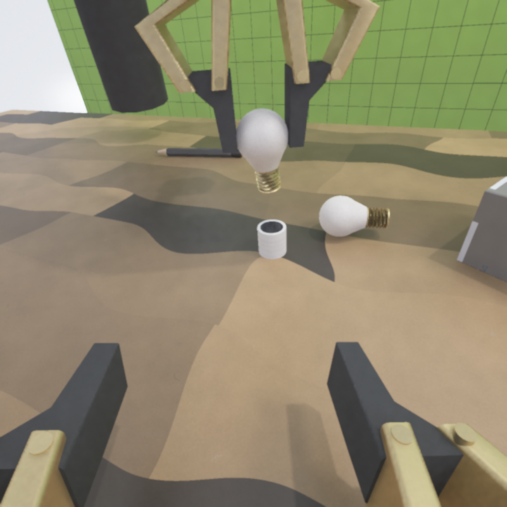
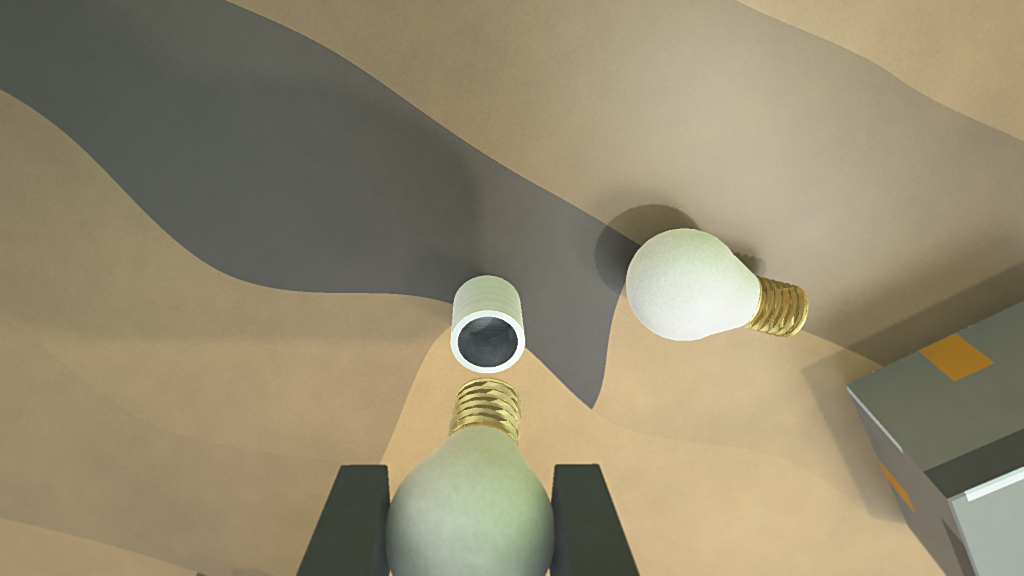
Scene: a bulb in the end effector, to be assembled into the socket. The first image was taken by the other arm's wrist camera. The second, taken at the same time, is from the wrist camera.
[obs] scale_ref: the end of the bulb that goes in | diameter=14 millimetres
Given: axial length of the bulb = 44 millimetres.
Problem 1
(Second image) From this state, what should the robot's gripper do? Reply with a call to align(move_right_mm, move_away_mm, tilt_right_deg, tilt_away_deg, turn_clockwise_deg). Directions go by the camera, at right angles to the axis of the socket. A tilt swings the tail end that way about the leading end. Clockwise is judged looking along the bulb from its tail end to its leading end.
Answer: align(0.1, 2.3, 6, -5, 0)
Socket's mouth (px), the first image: (271, 227)
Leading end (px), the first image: (269, 187)
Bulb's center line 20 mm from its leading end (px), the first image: (264, 156)
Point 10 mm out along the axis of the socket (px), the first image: (271, 213)
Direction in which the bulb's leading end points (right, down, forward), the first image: [0.17, 0.73, 0.66]
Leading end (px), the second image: (488, 400)
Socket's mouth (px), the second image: (487, 342)
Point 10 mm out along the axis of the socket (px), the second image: (488, 365)
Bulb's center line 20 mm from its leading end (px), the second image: (478, 478)
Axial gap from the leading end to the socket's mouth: 26 mm
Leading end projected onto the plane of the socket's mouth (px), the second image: (487, 334)
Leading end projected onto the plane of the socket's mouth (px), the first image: (271, 225)
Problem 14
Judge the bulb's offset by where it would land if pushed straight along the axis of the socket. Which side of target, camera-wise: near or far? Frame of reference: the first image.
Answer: Far.
